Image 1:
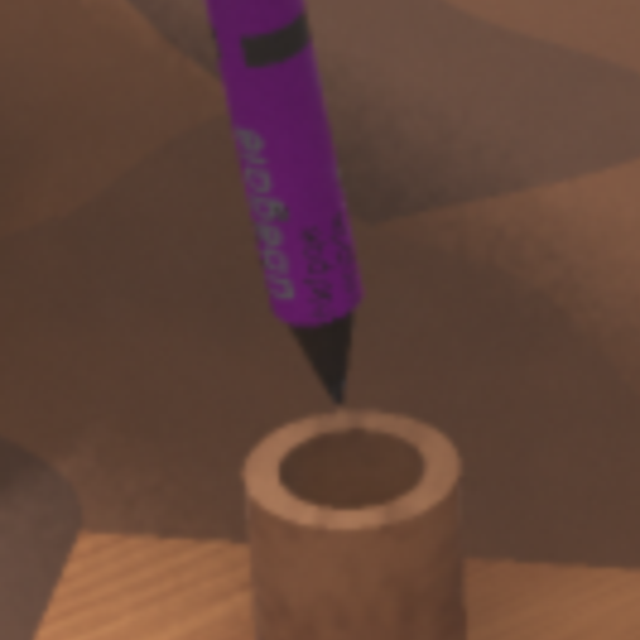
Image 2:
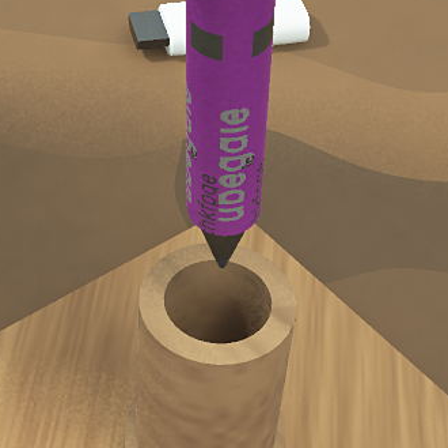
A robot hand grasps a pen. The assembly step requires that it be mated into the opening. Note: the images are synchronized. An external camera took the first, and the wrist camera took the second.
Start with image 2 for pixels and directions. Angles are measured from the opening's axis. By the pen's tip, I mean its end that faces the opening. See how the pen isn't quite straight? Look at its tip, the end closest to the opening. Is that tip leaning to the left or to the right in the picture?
Right

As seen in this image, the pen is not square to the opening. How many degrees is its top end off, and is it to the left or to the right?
2 degrees, to the left

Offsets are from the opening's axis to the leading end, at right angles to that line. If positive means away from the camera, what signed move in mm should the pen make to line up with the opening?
+1.4 mm

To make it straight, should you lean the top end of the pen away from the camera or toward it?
away

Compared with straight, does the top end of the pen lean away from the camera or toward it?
toward

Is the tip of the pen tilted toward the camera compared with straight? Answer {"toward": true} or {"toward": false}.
{"toward": false}
